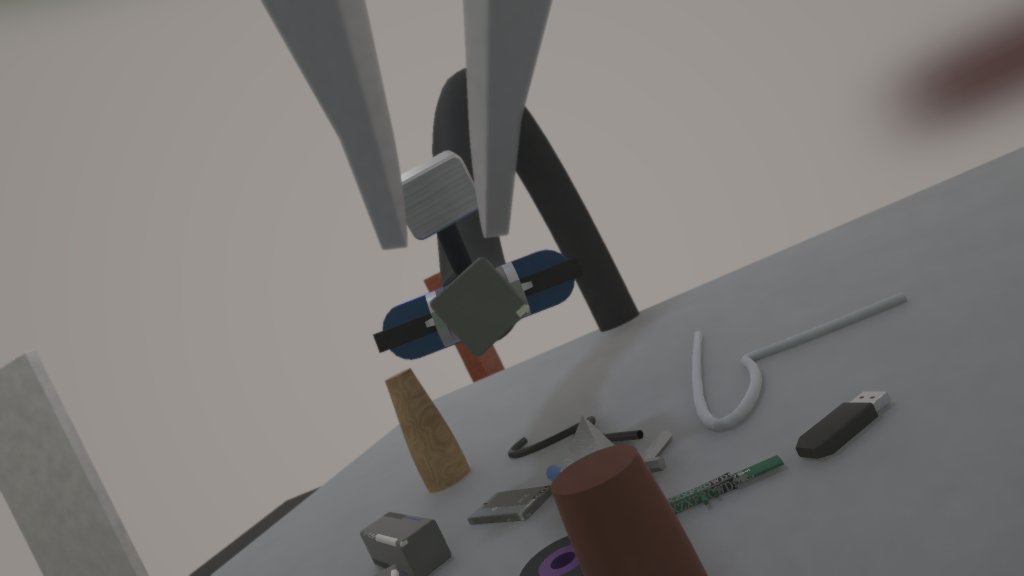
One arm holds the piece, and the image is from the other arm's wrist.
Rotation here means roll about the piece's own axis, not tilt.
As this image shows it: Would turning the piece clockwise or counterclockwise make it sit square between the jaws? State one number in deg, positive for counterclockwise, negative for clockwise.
-21
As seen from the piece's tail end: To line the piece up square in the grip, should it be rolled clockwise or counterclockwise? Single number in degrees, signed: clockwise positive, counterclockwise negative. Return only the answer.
-21
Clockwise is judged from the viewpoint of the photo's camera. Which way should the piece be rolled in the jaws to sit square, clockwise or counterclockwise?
Clockwise
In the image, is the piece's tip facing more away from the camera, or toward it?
Toward
